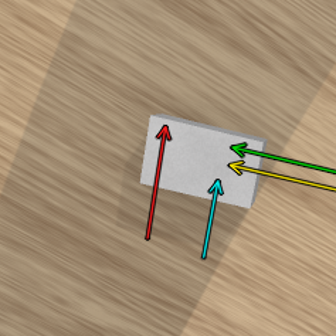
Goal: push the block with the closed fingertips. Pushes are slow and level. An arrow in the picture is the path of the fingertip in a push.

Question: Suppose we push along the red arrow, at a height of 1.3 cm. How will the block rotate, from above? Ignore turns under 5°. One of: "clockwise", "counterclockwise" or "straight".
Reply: clockwise
